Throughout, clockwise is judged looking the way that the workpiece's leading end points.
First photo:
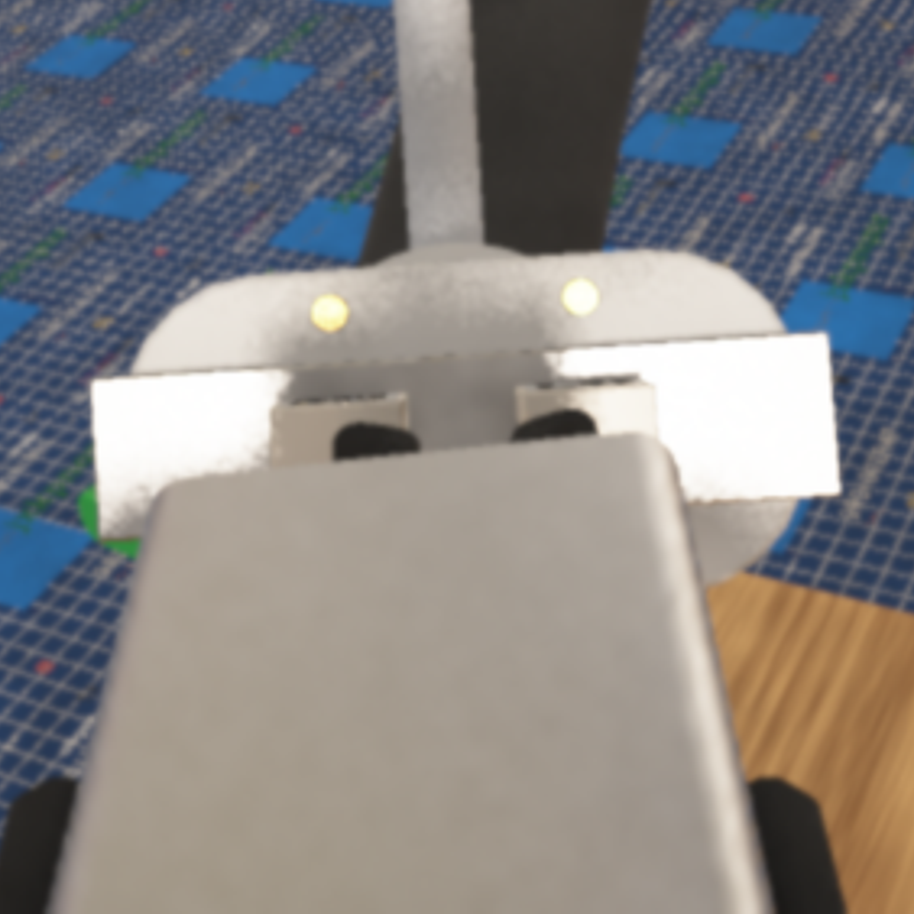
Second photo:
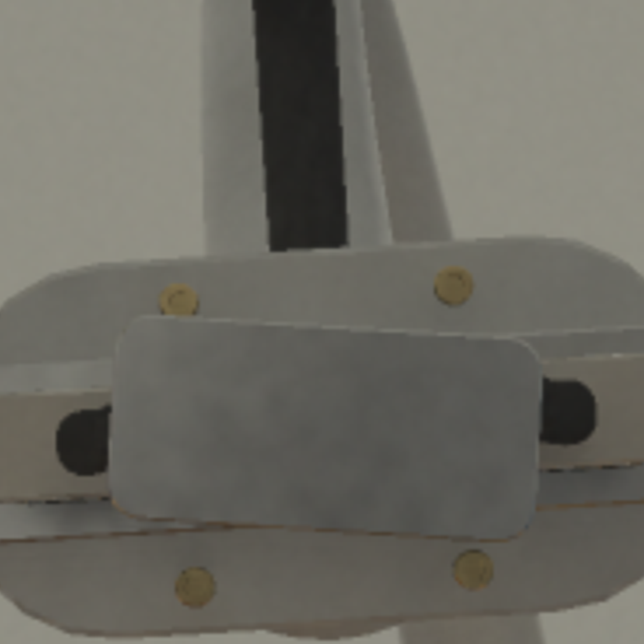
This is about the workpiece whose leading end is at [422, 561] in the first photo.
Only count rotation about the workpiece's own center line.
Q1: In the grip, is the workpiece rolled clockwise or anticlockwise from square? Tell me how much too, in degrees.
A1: anticlockwise, 7.2°
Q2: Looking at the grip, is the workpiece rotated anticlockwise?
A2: yes
